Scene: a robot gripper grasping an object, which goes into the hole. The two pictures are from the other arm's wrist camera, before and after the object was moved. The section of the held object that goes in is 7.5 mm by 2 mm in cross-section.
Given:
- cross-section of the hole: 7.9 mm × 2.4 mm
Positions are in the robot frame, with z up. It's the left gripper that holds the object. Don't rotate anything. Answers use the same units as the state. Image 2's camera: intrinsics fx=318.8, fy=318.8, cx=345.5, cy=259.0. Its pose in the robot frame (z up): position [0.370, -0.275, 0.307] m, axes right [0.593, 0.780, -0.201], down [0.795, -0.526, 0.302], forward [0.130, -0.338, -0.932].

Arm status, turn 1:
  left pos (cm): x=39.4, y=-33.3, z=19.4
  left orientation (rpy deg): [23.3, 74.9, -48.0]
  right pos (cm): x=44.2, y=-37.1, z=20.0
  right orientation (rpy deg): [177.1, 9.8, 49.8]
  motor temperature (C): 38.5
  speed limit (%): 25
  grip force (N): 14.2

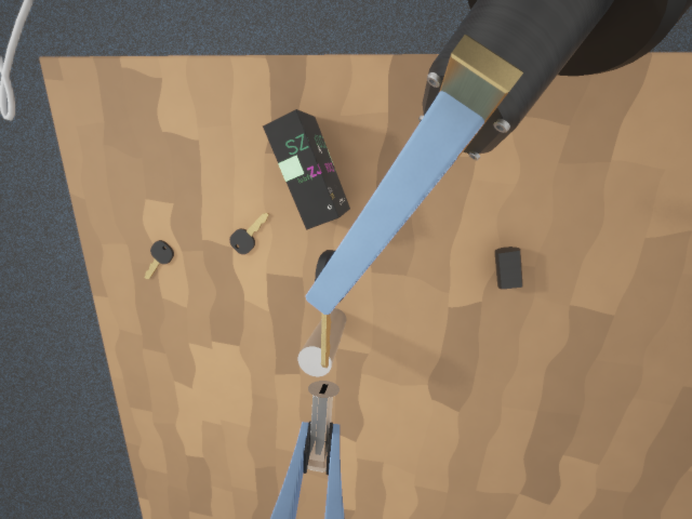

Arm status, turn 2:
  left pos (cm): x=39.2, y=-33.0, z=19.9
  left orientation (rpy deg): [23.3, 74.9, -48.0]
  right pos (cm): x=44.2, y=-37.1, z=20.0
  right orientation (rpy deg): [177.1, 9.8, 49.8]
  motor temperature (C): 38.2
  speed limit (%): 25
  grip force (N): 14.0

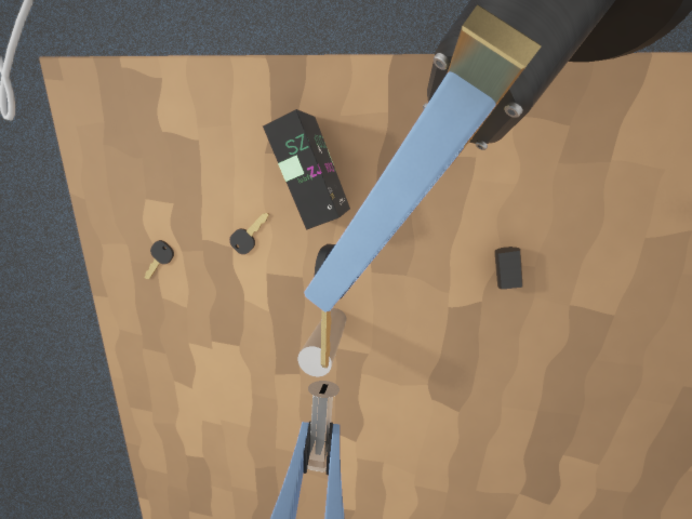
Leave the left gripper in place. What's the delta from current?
x=0.0, y=0.0, z=0.0
